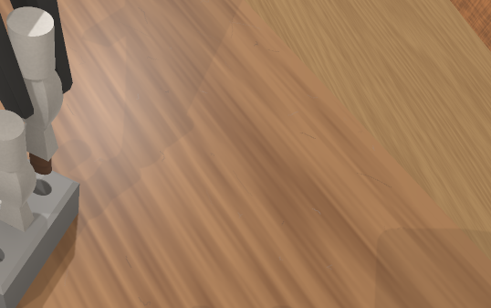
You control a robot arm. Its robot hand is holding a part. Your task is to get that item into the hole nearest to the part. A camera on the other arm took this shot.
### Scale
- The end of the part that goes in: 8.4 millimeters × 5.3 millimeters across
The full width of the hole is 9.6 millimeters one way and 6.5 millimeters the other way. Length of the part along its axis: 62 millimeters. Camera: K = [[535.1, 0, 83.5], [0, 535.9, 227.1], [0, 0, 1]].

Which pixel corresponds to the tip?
(41, 168)
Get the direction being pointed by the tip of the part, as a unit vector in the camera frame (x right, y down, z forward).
[-0.02, 0.51, 0.86]
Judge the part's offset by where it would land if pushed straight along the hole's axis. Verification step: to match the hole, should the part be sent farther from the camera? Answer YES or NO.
YES
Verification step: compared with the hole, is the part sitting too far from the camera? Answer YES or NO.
NO
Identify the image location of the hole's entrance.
(39, 187)
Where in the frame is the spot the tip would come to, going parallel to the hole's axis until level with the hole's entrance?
(42, 189)
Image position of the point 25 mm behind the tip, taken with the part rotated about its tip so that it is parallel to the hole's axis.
(38, 120)
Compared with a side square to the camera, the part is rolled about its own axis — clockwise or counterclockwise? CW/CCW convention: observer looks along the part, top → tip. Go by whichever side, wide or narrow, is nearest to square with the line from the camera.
clockwise
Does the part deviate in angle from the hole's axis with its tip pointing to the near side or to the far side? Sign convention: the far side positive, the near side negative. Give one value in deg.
0
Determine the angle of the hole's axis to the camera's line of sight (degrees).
35
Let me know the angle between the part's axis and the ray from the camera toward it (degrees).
37
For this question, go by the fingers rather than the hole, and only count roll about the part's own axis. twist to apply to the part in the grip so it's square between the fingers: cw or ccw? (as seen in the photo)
cw
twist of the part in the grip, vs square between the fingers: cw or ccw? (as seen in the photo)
ccw
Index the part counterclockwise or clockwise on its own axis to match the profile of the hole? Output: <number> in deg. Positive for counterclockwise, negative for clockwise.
0
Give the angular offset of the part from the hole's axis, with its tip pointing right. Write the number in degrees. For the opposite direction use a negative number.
0
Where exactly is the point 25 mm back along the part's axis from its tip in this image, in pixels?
(37, 120)
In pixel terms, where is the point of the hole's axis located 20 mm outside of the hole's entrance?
(37, 153)
